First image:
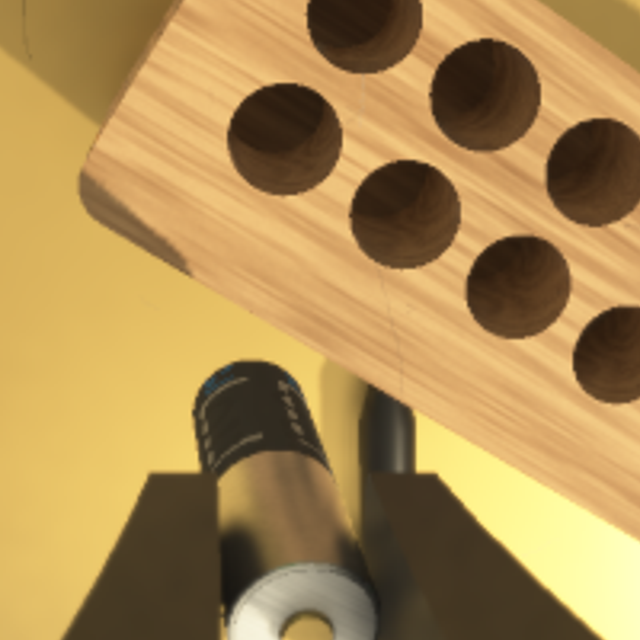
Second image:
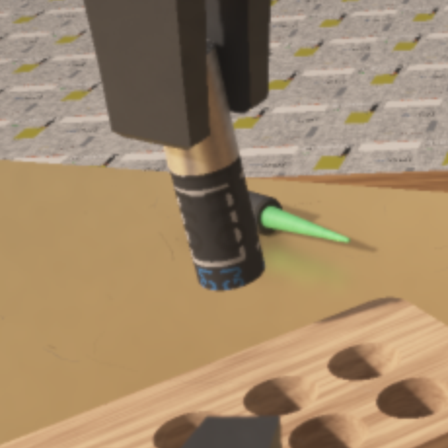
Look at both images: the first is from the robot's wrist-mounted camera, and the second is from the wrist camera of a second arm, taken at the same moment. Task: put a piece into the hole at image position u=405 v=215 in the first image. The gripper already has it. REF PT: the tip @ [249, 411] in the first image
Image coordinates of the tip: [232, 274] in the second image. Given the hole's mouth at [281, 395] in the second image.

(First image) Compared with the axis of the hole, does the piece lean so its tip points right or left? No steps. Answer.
left
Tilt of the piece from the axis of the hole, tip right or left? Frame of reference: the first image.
left
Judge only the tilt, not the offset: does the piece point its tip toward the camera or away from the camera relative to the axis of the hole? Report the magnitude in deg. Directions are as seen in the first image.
1 degree toward
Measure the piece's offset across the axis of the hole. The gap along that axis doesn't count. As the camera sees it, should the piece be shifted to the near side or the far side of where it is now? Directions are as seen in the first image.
the near side
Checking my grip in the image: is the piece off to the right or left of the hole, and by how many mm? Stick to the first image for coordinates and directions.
Left, 26.1 mm
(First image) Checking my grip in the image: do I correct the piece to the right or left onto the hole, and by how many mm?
Right, 26.1 mm
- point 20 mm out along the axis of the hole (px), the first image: [431, 258]
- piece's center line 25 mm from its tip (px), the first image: [273, 503]
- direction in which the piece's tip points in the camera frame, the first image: [-0.08, -0.31, 0.95]
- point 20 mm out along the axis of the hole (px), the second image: [264, 304]
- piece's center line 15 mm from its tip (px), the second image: [216, 211]
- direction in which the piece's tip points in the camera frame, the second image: [0.15, 0.88, 0.46]
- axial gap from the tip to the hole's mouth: 13.8 mm
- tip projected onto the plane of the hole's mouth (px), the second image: [243, 332]
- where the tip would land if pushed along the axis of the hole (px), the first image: [246, 370]
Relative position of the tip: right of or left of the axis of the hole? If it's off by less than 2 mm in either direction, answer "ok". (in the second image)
left
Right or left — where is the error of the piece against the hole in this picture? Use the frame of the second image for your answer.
Left
